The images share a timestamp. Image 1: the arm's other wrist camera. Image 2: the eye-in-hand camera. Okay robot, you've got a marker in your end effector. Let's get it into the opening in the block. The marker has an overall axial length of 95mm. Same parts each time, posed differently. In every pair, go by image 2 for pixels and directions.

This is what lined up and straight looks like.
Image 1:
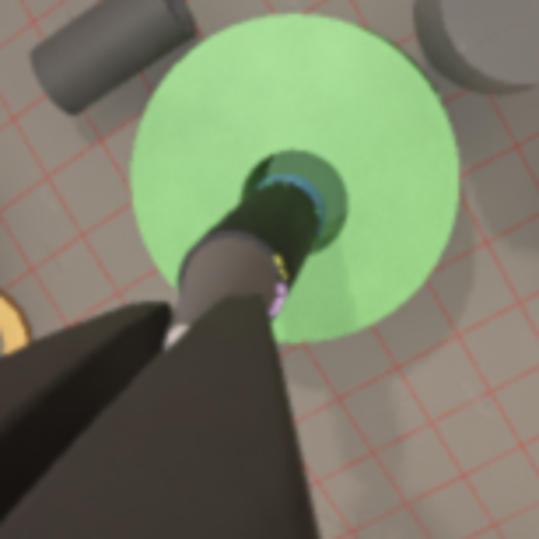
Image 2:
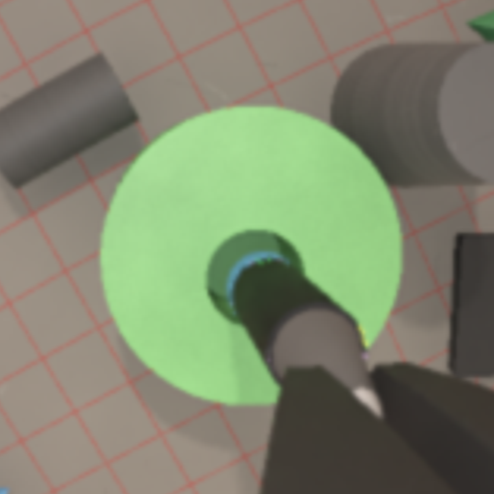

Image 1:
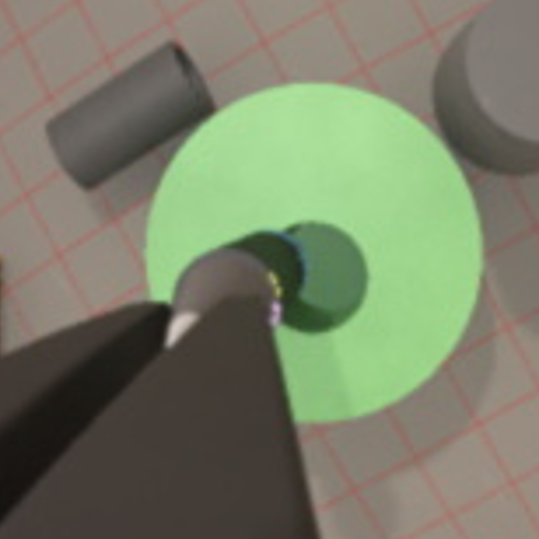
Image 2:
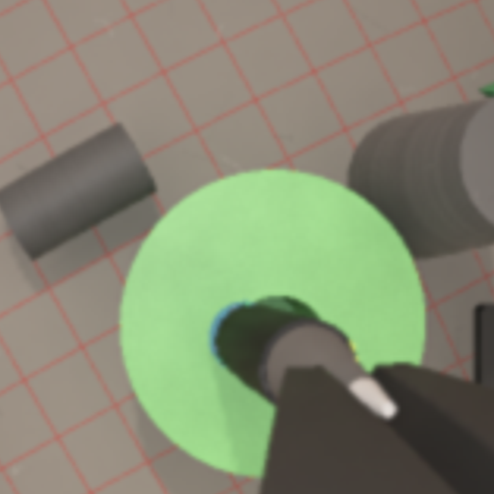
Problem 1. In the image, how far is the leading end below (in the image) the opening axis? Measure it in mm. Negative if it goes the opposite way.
-2.6

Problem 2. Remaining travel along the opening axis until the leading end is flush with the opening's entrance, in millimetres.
Can't tell exactly from this far: roughly 0 to 21 mm. A closer look would settle it.

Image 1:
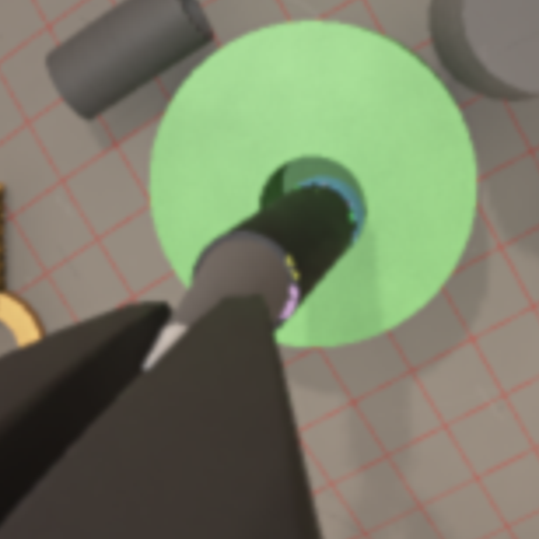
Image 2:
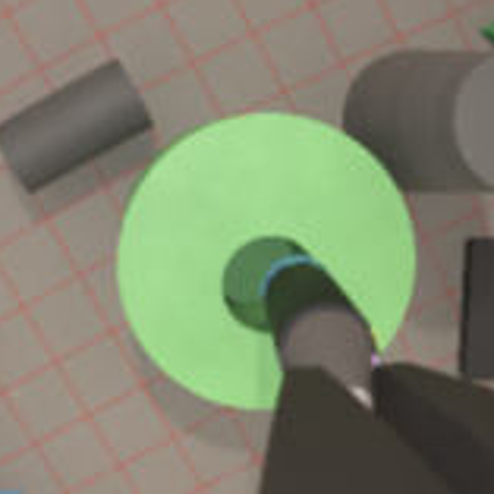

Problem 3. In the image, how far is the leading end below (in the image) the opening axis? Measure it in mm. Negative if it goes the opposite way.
-0.8

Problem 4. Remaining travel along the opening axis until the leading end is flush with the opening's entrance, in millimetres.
Can't tell exactly from this far: roughly 9 to 30 mm. A closer look would settle it.
